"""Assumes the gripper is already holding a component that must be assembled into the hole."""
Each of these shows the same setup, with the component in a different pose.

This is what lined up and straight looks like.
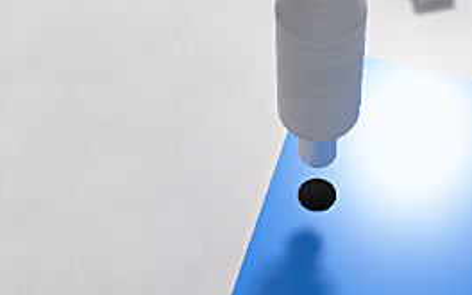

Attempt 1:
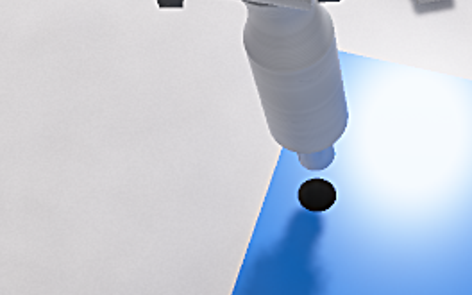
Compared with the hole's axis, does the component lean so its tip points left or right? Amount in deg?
6° right
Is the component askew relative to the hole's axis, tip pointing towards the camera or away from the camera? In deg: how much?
5° away
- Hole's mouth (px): [316, 194]
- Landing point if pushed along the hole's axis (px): [316, 185]

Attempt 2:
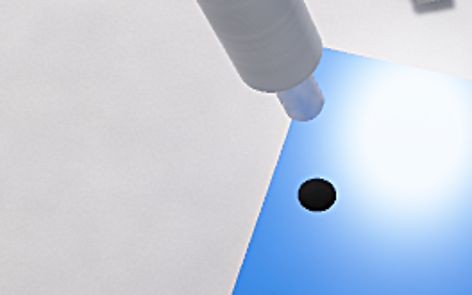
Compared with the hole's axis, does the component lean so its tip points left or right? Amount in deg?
16° right
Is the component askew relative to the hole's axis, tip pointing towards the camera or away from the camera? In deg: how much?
1° away
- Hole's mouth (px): [316, 194]
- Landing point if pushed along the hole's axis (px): [305, 204]

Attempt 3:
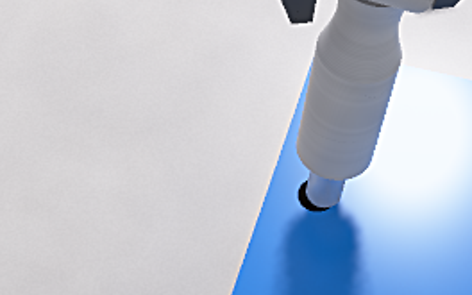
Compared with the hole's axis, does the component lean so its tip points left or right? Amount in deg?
7° left
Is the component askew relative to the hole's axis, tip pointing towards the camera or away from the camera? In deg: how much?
4° towards
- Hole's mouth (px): [316, 194]
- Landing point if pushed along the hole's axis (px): [323, 196]

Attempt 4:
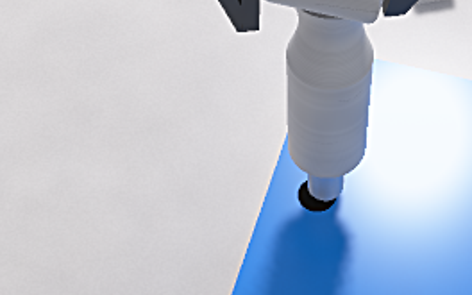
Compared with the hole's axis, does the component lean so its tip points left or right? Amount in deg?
0°
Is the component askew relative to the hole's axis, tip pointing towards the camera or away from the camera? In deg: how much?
0°
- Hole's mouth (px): [316, 194]
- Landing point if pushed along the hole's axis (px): [325, 190]

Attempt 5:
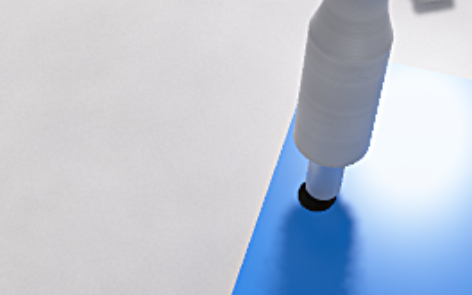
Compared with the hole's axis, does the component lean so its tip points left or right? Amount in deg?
5° left
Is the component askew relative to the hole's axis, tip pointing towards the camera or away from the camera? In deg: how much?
7° towards
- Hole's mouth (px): [316, 194]
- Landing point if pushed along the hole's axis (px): [322, 189]

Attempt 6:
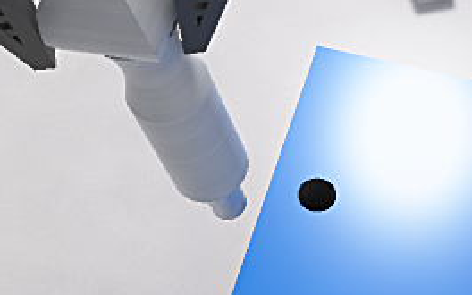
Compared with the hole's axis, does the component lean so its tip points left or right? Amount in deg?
11° right
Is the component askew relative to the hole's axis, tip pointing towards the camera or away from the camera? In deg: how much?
2° away
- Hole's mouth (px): [316, 194]
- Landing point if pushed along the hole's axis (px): [230, 208]

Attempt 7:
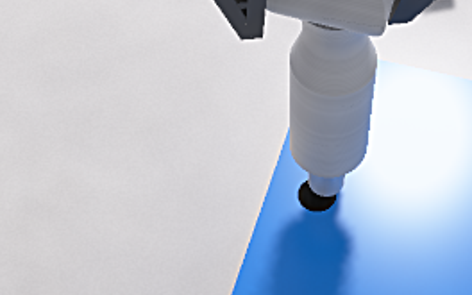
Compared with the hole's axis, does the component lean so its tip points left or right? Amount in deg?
1° left
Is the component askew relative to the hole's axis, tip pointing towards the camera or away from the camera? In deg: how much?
3° away
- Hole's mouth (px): [316, 194]
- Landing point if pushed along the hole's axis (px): [325, 187]
